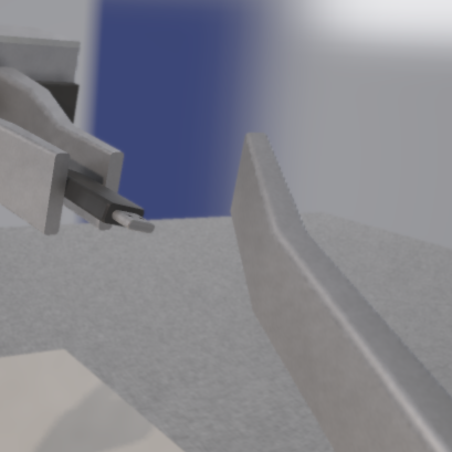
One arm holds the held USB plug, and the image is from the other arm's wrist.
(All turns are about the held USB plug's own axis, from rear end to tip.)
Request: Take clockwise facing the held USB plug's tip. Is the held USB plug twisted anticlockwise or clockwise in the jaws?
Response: Clockwise
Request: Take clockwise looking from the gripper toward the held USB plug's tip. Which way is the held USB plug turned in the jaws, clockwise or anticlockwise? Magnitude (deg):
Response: Anticlockwise, 13°
